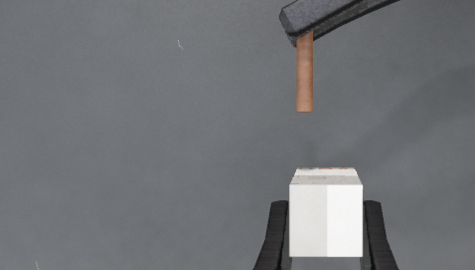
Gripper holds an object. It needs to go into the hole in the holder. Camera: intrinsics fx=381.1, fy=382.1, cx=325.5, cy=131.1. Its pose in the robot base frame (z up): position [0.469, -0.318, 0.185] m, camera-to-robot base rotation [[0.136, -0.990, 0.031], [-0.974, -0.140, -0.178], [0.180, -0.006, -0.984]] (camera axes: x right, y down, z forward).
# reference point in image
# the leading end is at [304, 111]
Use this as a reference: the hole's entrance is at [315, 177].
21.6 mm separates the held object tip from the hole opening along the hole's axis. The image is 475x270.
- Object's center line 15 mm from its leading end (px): [304, 65]
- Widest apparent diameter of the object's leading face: 16 px
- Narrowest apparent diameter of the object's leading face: 1 px
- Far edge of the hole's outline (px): [315, 175]
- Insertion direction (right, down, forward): [0.00, 1.00, 0.06]
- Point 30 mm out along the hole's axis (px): [315, 85]
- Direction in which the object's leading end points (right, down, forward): [0.00, 1.00, -0.01]
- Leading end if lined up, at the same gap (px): [315, 111]
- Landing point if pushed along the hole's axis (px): [305, 177]
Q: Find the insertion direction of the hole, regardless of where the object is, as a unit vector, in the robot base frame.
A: [-0.99, -0.15, -0.07]
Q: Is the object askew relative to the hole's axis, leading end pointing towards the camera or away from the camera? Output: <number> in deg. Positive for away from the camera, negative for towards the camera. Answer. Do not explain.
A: -4
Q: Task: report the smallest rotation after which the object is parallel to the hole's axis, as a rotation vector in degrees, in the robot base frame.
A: [1, -4, 1]
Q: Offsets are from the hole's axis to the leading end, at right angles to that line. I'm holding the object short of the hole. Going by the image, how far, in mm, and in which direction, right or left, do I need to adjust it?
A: 3.5 mm, right
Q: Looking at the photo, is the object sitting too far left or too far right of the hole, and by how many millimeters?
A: Too far left, 3.5 mm
